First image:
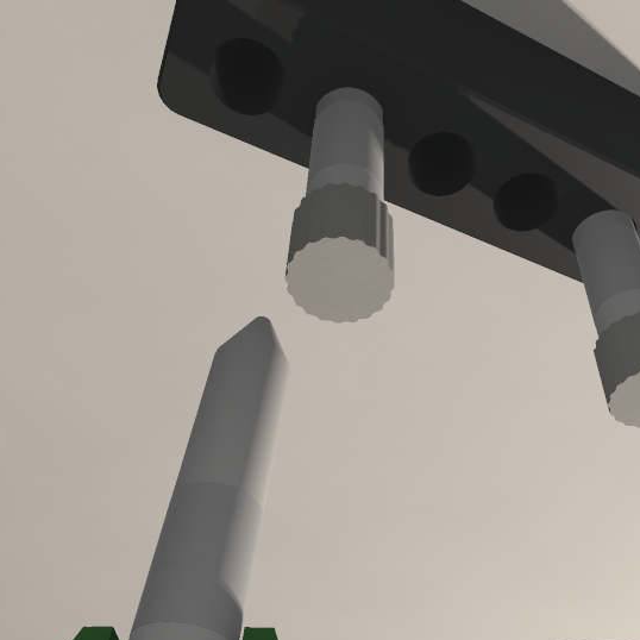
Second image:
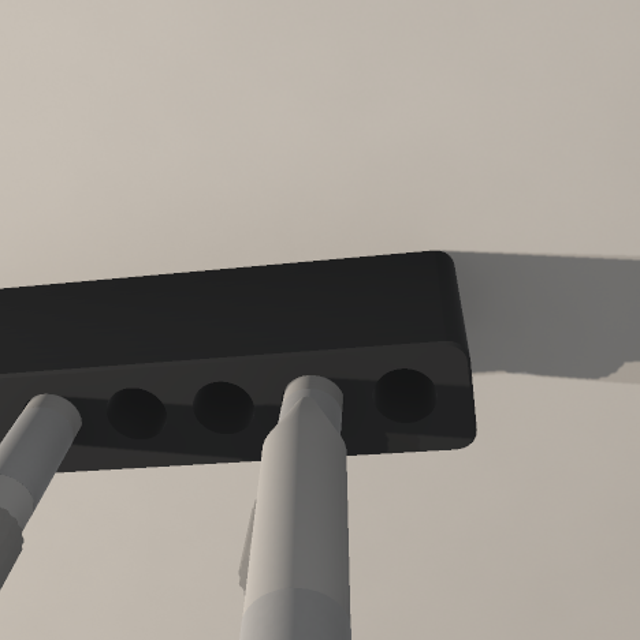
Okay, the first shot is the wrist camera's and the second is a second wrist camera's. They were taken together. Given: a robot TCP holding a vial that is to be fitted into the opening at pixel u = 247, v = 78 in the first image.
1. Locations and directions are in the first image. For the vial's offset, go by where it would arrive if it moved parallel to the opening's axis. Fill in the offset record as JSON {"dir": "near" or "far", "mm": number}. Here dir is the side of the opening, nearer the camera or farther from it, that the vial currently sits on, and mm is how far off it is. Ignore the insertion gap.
{"dir": "far", "mm": 26.5}
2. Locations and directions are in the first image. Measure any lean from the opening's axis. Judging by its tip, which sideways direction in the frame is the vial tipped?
Right
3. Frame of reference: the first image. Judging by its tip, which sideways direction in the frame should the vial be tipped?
Left
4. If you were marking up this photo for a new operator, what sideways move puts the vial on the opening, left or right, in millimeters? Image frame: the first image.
Left, 11.1 mm
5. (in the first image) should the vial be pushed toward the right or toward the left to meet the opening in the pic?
toward the left
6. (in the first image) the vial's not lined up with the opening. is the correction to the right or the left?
to the left
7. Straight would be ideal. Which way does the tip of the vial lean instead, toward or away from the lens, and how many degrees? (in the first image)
Away from the lens, 2°
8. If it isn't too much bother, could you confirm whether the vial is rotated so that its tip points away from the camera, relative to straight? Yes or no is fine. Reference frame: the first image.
Yes
